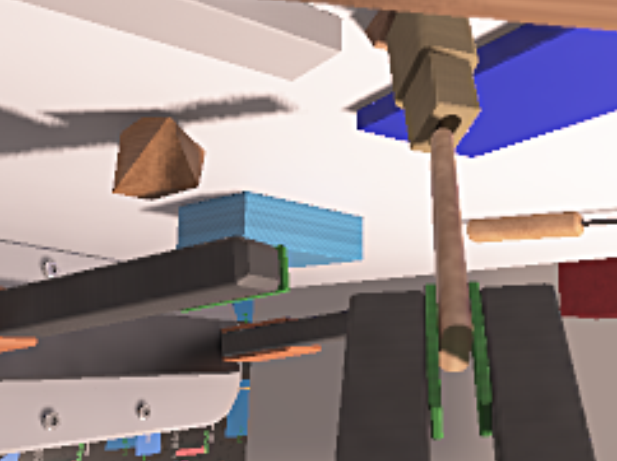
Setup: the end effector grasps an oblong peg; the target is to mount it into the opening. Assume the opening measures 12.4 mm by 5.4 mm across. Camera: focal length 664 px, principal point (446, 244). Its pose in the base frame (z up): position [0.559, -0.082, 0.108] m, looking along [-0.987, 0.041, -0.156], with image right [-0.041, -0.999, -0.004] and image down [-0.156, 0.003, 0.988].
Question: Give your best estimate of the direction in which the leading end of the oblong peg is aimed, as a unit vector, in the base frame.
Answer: [-0.64, 0.07, -0.77]

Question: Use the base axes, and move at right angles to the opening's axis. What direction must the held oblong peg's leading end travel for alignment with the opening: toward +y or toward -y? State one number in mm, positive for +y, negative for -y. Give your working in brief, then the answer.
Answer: Move to the right ≈ 1.4 mm, along [0.01, -0.99, -0.17]
Move away from the viewer ≈ -0.7 mm, along [-0.95, -0.06, 0.31]
y: 1.4 × -0.99 + -0.7 × -0.06 = -1.3 mm
=> -1.3

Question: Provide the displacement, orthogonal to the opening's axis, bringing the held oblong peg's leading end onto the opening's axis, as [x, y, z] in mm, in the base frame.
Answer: [0.7, -1.3, -0.5]

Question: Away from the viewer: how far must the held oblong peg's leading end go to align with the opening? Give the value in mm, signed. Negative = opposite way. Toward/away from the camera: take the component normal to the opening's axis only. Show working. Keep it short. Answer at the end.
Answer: Leading end at (441, 151), opening at (444, 131)
Gap along the axis ≈ 4.8 mm
Pushed straight in, it lands at (438, 134)
Its miss has a component of 1.9 px away from the viewer
Scale that way ≈ 2.61 px/mm
Offset = 1.9 / 2.61 = 0.7 mm
=> -0.7

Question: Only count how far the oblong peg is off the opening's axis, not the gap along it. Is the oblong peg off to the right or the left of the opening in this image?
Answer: The left

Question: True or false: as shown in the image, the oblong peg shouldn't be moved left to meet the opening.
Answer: True

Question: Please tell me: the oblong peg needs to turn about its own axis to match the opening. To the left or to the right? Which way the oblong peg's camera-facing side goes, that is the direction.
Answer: Right

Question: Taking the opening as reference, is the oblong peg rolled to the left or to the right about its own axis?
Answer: Left

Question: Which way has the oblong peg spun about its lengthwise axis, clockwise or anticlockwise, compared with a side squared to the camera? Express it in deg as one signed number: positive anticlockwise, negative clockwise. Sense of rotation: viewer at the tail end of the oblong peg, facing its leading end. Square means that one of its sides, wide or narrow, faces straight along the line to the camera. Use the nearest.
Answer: -7

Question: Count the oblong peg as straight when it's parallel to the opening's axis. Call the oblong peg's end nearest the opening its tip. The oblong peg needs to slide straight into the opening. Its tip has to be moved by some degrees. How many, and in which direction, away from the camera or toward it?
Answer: 21 degrees, toward the camera.

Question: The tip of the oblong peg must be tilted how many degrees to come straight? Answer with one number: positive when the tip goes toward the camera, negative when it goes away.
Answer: +21°

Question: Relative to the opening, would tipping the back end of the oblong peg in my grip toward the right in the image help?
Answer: Yes

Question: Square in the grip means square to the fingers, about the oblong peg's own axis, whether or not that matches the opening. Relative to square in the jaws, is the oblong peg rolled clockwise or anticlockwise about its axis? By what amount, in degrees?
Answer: Clockwise, 6 degrees

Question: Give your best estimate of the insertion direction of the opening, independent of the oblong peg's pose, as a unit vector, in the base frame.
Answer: [-0.31, 0.16, -0.94]

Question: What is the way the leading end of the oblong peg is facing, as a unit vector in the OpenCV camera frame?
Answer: [-0.05, -0.66, 0.75]

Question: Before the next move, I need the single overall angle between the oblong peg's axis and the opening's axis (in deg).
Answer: 22 degrees
